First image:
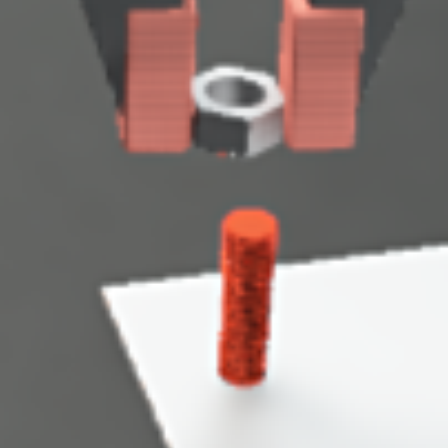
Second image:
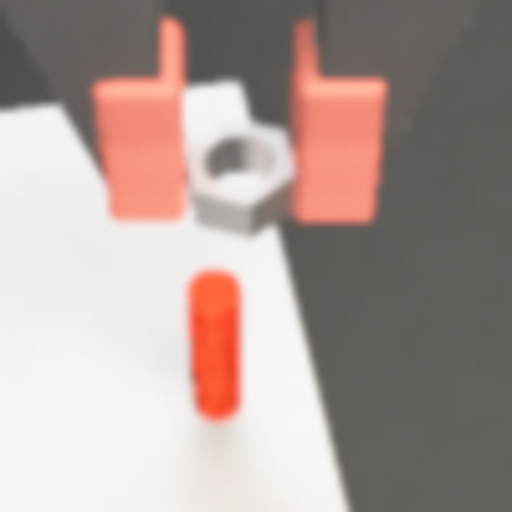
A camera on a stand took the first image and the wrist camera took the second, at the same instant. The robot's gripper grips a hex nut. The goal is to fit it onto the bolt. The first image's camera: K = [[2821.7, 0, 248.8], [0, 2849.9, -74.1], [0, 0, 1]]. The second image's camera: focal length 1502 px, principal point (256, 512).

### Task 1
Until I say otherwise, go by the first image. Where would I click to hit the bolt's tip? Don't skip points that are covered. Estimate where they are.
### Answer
(251, 223)
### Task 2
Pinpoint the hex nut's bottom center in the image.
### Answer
(231, 133)
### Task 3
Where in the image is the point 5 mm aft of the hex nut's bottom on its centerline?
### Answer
(236, 92)
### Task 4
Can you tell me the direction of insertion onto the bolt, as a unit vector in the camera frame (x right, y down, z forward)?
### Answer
[-0.05, 0.89, 0.45]
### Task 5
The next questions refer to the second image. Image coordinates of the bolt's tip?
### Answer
(214, 288)
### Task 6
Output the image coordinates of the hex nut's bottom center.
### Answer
(241, 199)
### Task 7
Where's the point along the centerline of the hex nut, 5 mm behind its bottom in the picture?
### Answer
(239, 161)
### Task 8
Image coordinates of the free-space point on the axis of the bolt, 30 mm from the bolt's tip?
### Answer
(206, 62)
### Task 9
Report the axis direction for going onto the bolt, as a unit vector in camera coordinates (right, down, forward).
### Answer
[0.00, 0.52, 0.86]
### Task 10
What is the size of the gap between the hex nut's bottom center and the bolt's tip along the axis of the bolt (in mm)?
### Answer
12 mm
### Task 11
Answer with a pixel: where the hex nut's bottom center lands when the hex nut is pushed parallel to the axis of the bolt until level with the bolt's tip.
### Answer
(242, 281)
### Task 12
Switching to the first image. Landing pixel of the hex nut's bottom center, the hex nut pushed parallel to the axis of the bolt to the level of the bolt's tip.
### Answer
(226, 228)
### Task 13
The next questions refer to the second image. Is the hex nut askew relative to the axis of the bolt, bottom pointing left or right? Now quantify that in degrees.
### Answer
Right, 2°
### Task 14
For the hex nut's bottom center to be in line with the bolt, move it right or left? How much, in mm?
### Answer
Left, 3 mm
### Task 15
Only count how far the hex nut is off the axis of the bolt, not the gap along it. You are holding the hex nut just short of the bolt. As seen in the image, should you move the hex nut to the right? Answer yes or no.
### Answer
No
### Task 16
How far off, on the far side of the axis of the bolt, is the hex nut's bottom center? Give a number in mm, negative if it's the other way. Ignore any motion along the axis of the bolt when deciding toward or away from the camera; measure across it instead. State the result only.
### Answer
1
